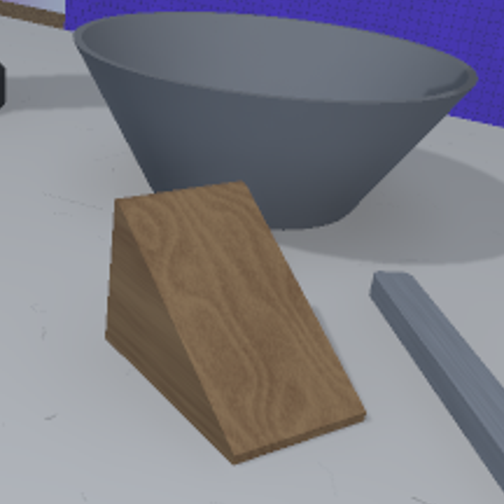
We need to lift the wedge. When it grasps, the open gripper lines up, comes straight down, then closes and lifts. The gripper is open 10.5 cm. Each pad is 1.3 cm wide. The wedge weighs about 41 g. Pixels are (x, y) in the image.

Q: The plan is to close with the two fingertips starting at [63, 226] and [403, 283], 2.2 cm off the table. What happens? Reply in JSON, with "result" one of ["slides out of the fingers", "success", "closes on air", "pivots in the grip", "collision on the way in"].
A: {"result": "slides out of the fingers"}
